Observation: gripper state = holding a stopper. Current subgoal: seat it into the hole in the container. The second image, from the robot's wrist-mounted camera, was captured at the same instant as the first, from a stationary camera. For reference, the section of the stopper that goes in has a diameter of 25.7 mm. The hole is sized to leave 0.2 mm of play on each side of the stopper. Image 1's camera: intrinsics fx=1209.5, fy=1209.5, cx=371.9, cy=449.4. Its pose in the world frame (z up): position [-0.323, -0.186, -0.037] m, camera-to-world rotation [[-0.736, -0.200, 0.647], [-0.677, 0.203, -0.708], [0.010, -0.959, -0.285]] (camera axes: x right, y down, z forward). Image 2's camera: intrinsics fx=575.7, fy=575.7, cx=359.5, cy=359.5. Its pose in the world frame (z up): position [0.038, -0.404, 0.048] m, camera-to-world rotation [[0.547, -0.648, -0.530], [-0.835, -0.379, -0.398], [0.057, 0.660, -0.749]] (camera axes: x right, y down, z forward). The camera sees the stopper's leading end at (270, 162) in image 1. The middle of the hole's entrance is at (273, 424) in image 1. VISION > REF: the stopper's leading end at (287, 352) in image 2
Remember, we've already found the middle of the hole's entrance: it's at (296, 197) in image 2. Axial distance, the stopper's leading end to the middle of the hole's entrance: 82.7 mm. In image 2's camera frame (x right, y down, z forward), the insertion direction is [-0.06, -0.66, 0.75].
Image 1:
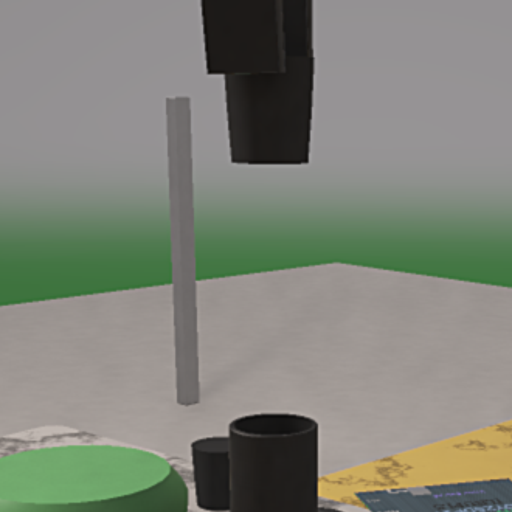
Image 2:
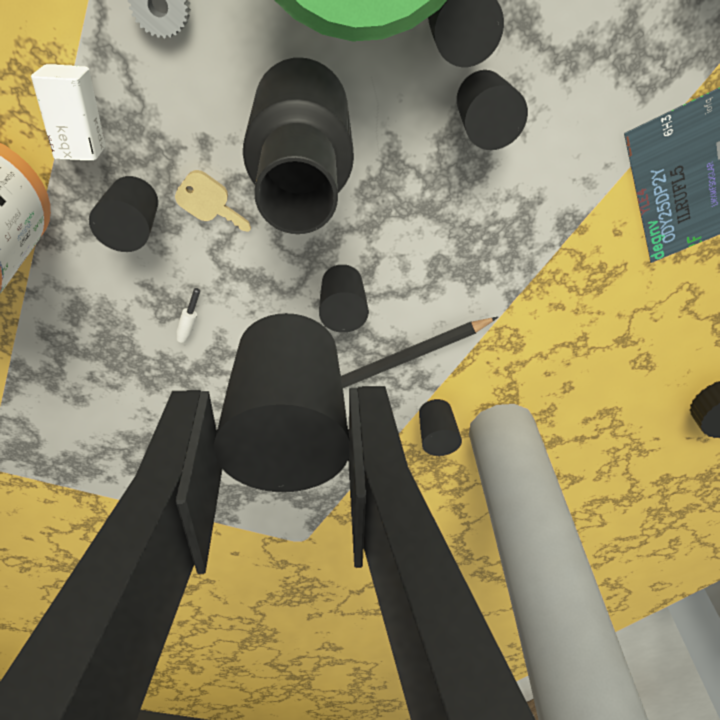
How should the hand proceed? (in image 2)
It's lined up and straight, so slide it straight in.

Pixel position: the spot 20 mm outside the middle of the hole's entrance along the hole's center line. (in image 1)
(272, 363)

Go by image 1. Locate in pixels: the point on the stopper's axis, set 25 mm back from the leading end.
(269, 76)

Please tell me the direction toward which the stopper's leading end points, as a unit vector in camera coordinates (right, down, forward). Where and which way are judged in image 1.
[-0.01, 0.96, 0.28]

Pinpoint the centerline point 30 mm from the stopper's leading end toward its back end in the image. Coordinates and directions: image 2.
(282, 449)

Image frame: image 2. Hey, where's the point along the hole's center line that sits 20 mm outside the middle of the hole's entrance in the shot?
(294, 225)

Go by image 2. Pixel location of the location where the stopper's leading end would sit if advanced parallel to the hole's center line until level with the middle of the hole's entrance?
(296, 197)

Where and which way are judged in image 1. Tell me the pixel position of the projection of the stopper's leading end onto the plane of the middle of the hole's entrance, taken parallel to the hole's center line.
(273, 424)
